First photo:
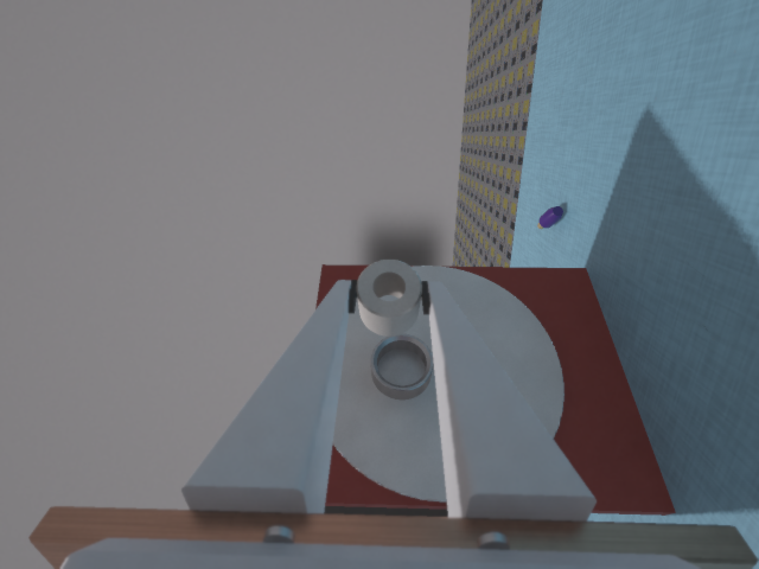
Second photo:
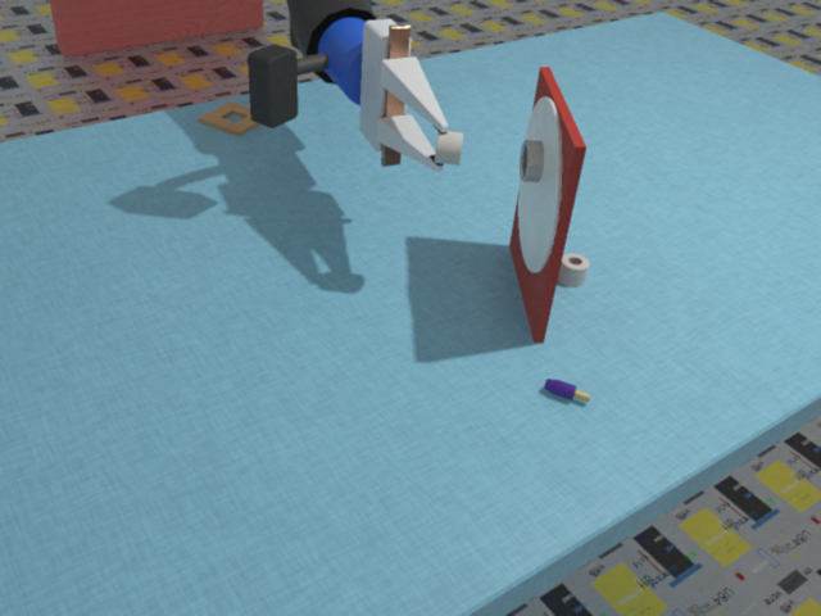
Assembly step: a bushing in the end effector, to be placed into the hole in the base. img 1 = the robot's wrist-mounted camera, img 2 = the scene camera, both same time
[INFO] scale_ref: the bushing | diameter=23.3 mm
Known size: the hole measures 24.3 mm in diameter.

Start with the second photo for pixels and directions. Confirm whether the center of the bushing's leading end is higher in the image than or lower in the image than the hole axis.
higher

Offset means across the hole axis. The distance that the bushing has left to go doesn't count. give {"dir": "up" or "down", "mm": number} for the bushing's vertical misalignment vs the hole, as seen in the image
{"dir": "up", "mm": 6.3}
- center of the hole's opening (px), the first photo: (402, 360)
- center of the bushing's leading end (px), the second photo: (461, 149)

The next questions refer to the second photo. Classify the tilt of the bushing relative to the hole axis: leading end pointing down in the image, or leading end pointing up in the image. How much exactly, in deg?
down, 4.1 degrees

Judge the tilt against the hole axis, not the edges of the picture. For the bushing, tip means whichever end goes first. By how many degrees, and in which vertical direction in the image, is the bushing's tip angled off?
4.1° down
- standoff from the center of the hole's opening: 46.7 mm
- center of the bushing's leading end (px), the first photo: (389, 308)
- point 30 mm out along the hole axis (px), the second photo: (483, 159)
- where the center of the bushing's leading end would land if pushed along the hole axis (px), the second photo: (524, 152)

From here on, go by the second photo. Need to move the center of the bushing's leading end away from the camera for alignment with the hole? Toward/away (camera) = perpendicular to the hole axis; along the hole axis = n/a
yes

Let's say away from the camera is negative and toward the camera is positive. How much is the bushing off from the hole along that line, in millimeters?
+2.2 mm
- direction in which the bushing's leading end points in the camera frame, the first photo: [0.02, 0.48, 0.88]
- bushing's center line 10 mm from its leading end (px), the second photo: (447, 147)
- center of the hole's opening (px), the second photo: (523, 160)
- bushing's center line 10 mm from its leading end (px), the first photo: (389, 296)
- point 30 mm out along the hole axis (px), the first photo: (404, 328)

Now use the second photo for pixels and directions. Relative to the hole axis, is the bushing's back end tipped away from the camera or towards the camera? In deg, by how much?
away, 7.7 degrees

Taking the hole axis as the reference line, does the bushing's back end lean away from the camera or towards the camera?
away
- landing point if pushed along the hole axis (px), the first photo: (388, 362)

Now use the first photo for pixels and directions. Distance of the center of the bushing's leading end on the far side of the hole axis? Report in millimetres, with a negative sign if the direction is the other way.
-1.2

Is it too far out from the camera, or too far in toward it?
Too far in toward the camera, 1.2 mm.
